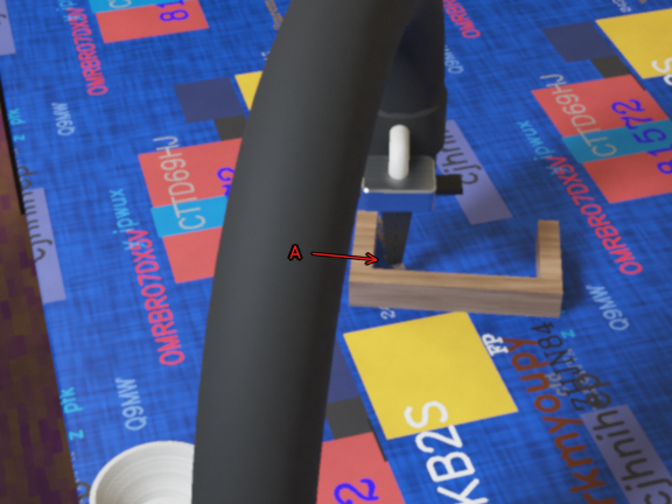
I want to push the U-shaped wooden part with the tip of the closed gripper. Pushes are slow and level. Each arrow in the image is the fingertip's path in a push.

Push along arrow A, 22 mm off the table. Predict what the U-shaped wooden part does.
It slides along with almost no turn.
